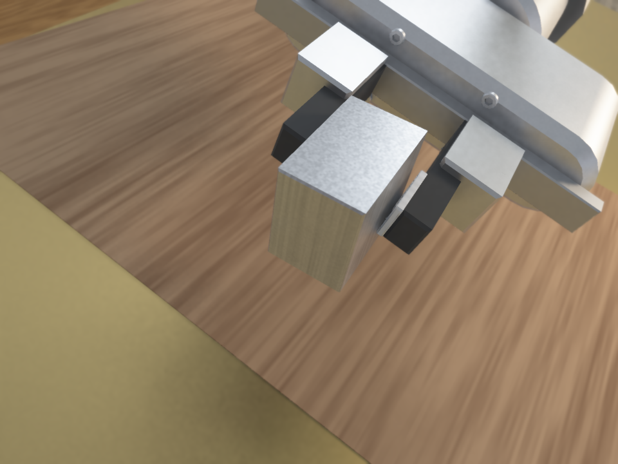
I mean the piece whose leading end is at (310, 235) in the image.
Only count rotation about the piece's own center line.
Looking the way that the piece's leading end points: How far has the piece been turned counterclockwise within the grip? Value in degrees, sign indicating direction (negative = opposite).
-12

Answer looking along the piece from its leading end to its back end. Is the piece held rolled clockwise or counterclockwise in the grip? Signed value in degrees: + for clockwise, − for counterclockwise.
-12

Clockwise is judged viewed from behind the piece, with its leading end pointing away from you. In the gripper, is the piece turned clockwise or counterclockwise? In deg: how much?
12 deg clockwise

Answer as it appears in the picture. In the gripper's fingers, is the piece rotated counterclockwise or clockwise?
Counterclockwise
